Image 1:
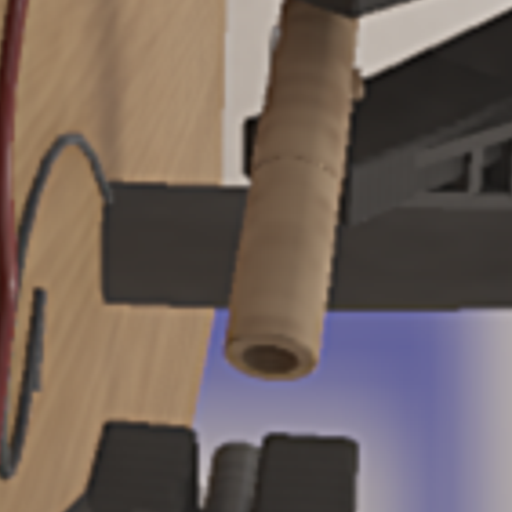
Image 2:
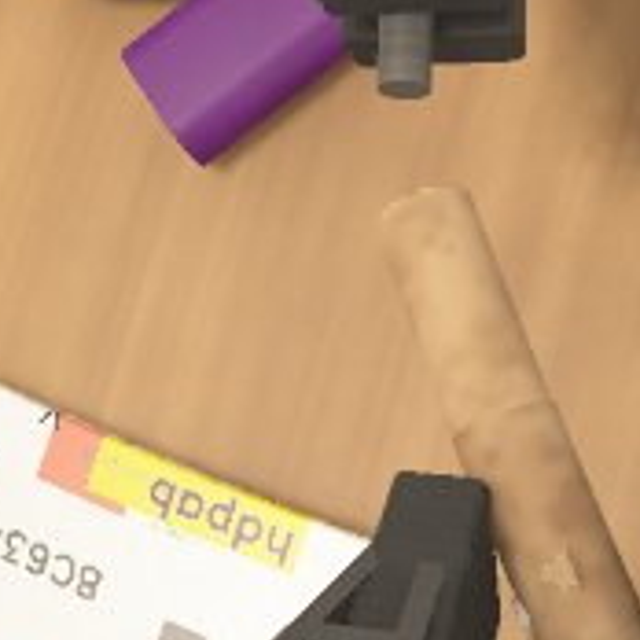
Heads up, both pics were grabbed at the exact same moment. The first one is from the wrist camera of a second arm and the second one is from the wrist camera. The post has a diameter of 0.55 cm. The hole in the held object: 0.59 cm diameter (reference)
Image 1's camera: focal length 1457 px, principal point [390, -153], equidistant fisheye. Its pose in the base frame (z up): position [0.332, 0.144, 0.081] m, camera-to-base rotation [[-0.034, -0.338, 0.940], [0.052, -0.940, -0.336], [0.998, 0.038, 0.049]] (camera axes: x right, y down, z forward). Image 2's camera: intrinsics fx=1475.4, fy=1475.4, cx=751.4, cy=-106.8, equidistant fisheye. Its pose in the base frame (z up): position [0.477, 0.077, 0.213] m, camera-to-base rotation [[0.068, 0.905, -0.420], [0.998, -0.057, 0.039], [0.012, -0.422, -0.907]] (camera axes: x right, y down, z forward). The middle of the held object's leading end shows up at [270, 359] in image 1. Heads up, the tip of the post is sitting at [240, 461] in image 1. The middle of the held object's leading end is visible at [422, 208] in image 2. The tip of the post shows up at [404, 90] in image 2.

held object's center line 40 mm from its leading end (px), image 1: [312, 64]
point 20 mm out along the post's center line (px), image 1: [260, 331]
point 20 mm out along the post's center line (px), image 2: [401, 288]
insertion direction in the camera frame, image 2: [-0.07, -0.88, 0.47]
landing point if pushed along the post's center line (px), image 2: [424, 83]
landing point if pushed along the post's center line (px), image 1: [257, 445]
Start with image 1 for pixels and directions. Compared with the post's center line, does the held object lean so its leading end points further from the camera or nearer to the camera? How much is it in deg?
further, 20°
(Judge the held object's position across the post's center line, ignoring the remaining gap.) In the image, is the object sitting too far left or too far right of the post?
Right
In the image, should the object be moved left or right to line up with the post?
Left
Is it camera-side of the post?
Yes.
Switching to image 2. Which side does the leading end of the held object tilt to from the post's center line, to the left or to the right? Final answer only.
left
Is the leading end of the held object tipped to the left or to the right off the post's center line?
left
